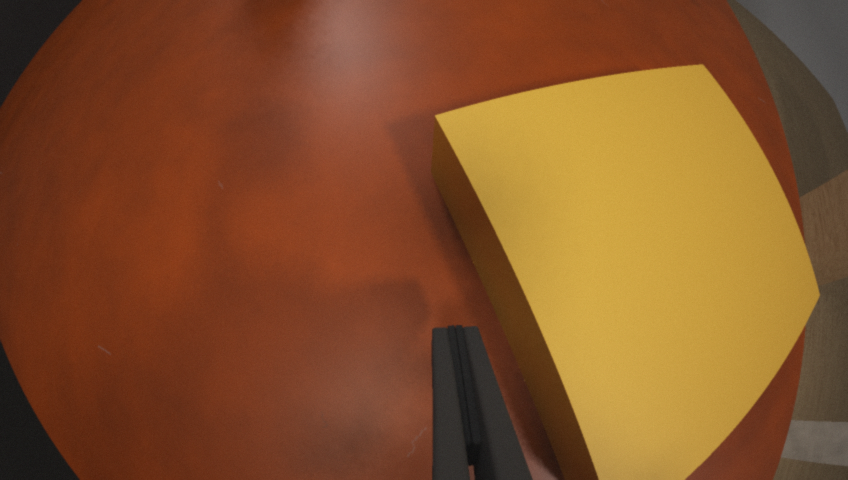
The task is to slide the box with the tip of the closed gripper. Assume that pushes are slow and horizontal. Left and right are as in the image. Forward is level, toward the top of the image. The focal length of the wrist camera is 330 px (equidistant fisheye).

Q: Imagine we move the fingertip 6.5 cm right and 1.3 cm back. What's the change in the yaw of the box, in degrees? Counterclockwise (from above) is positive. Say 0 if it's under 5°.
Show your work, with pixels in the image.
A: The push goes from [453, 339] to [642, 362].
In the image, it goes mostly right.
The center of mass is at [683, 241]. Projected to the push's height, it's at [692, 237].
The push's line passes below the center of mass.
Pushing right, below the center of mass, turns it counterclockwise.
Answer: 16

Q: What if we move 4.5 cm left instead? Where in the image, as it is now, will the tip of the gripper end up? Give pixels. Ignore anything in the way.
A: [301, 335]
